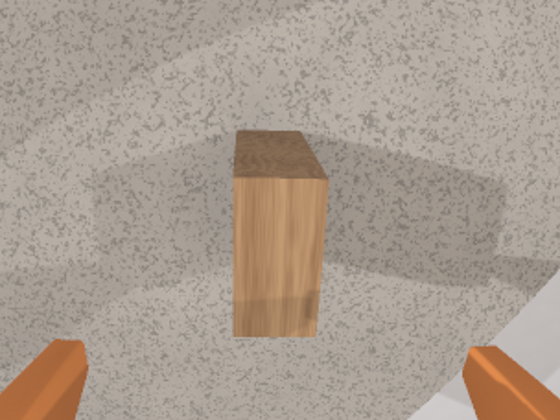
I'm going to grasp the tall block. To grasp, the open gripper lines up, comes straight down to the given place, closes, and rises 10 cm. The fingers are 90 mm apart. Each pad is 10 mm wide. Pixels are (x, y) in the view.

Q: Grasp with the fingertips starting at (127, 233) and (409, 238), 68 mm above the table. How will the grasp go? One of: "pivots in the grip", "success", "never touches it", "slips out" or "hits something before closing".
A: success
